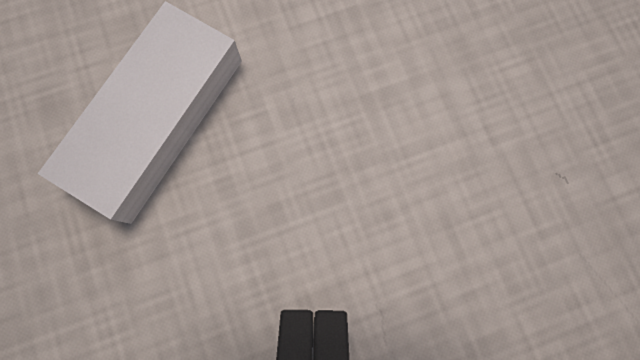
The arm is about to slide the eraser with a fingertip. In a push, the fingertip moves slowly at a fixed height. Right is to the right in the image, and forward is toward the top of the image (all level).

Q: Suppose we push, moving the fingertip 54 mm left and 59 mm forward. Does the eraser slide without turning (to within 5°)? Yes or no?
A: No
